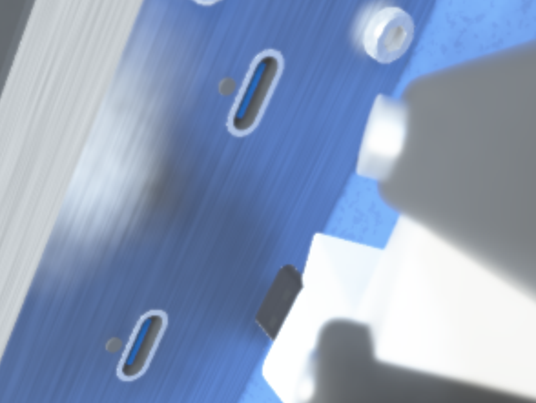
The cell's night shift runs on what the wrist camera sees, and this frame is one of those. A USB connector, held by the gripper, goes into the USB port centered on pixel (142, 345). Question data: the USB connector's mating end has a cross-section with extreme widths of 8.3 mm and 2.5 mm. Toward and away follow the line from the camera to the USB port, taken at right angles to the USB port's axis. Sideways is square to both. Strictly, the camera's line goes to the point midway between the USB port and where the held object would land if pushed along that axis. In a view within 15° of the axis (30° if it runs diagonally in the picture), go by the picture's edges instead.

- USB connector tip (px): (274, 292)
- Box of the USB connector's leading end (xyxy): [254, 263, 294, 322]
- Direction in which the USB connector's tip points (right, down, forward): [-0.46, -0.61, 0.65]
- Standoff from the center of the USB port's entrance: 11.1 mm
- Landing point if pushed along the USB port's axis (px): (222, 244)
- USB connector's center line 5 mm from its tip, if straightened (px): (299, 316)
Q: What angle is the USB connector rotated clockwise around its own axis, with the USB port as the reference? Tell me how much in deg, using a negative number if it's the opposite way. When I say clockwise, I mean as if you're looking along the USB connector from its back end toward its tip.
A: -2.6
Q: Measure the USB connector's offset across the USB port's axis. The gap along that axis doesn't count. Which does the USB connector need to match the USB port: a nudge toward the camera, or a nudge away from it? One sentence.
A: It needs a nudge away from the camera.
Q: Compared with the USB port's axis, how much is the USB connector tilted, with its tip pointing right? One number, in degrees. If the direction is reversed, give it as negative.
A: +5.4
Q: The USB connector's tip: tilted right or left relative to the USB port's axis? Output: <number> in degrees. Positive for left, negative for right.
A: -5.4
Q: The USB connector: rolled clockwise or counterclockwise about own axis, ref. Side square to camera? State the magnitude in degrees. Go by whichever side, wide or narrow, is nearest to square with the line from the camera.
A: Counterclockwise, 32.4°
